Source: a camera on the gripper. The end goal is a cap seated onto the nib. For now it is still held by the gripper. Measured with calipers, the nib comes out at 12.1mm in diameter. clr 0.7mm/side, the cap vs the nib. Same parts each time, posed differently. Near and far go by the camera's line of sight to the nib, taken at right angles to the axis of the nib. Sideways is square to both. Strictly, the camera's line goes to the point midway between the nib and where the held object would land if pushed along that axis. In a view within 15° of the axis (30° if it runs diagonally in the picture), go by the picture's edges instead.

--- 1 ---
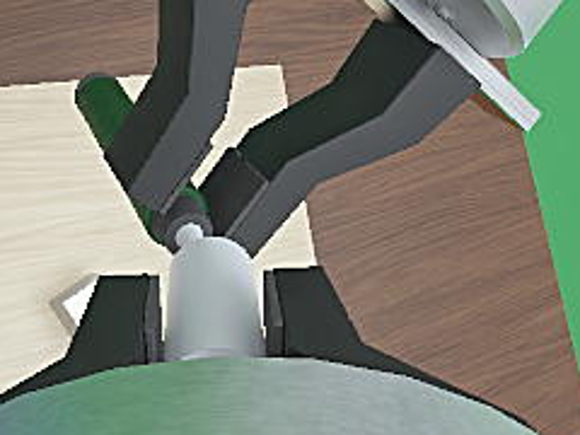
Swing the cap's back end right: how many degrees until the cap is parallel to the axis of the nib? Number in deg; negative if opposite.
13
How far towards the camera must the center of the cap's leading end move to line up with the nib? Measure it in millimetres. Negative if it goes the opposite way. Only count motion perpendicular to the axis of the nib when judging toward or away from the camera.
1
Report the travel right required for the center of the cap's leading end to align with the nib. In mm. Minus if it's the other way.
0

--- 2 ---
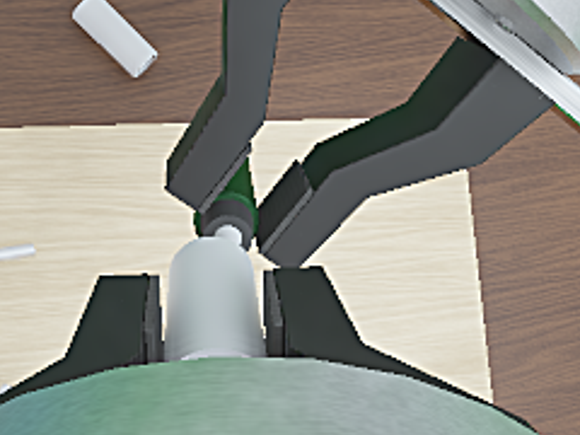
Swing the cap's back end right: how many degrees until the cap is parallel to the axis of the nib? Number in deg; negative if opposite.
0
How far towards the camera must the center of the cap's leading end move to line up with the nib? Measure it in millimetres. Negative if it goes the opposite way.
0
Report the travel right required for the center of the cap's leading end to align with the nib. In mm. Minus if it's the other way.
4

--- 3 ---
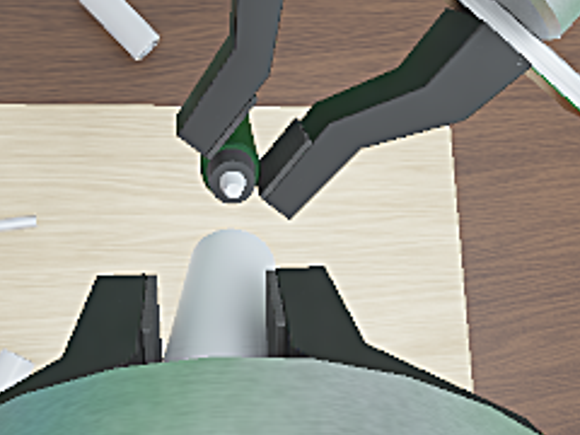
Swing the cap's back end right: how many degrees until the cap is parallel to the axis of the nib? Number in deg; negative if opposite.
8
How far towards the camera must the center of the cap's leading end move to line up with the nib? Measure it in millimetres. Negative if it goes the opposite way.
5
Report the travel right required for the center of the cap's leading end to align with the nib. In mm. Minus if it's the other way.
2

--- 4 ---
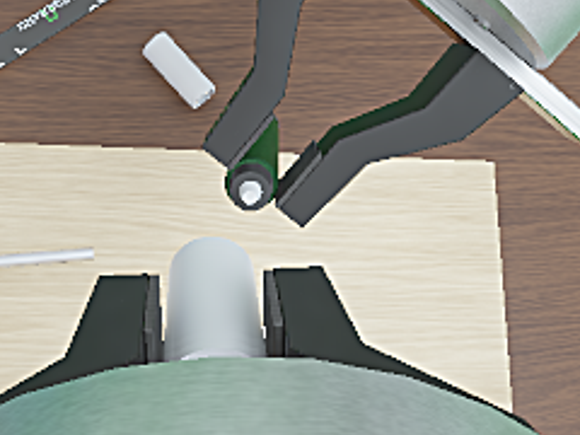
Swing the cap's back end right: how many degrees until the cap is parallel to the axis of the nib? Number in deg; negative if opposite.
-6
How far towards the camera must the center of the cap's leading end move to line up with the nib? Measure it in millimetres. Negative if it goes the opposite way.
3
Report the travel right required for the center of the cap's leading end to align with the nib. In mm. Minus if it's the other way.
5

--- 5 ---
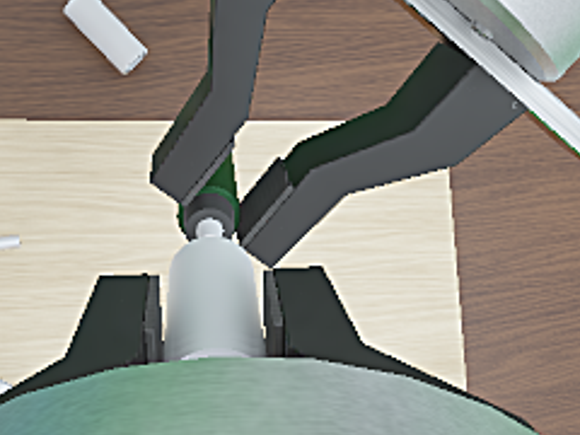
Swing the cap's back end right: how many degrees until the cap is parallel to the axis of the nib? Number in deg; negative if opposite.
0
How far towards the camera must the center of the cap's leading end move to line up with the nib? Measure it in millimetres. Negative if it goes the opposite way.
0
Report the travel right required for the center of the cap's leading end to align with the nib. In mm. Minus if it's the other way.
0

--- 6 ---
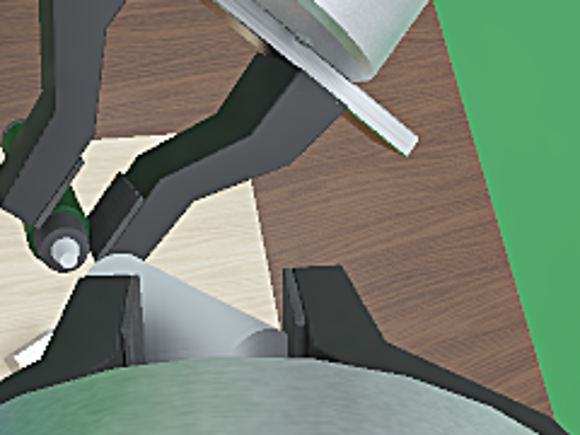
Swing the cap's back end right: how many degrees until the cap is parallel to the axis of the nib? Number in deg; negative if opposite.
-21
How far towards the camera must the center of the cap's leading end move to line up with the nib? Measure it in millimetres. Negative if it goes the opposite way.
-1
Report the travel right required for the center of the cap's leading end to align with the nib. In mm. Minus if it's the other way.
-6

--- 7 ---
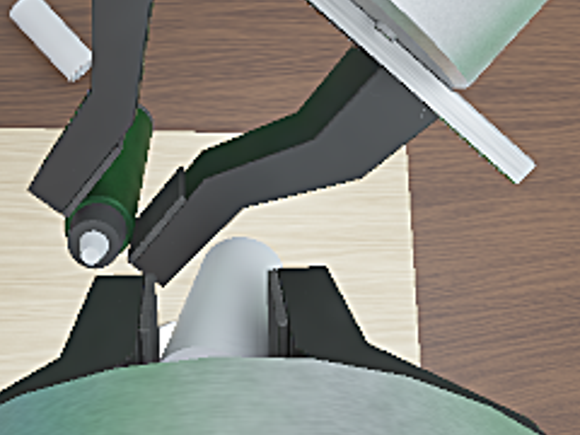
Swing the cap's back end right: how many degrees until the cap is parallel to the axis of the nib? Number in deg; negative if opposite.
11
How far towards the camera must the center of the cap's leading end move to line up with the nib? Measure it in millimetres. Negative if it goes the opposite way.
0
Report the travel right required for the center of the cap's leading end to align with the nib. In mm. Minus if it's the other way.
-30

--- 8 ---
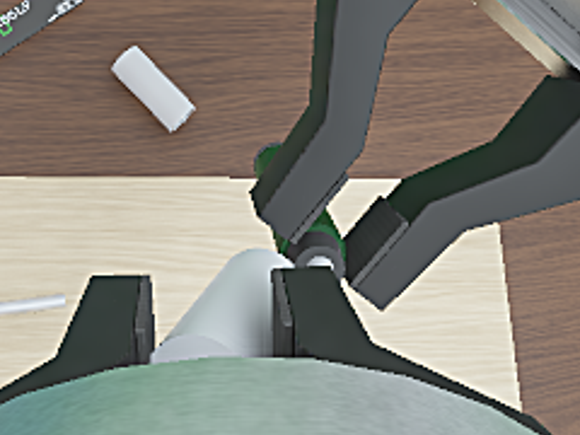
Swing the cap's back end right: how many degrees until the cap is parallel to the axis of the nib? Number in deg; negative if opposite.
17
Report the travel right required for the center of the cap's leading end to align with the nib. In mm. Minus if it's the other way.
12
